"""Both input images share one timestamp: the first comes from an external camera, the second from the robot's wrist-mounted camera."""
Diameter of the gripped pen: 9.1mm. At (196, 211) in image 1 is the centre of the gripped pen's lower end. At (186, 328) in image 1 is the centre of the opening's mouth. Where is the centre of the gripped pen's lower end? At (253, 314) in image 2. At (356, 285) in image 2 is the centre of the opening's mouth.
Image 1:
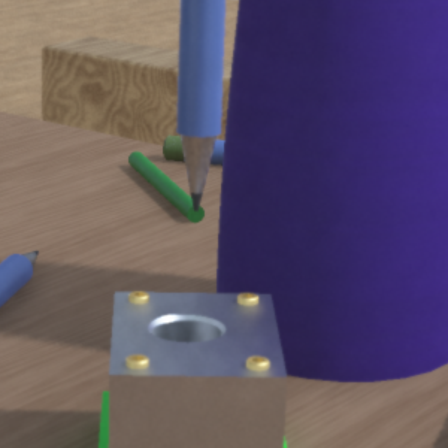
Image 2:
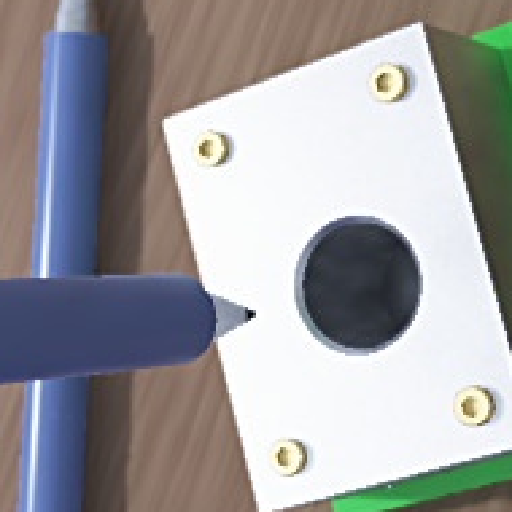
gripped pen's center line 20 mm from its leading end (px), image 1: (199, 115)
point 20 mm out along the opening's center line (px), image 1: (188, 237)
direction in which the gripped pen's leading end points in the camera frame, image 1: [-0.02, 0.95, 0.32]
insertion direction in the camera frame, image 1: [-0.01, 0.94, 0.35]
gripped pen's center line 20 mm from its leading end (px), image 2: (158, 320)
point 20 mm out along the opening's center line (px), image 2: (278, 282)
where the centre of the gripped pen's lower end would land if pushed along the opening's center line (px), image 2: (352, 315)
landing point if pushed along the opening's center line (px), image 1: (193, 323)
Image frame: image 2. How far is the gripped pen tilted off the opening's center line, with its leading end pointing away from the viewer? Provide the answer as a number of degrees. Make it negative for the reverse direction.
0
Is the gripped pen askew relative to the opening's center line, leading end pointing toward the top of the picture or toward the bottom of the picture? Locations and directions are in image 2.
up
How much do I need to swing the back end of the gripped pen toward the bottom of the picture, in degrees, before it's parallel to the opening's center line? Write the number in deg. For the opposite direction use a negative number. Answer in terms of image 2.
-2
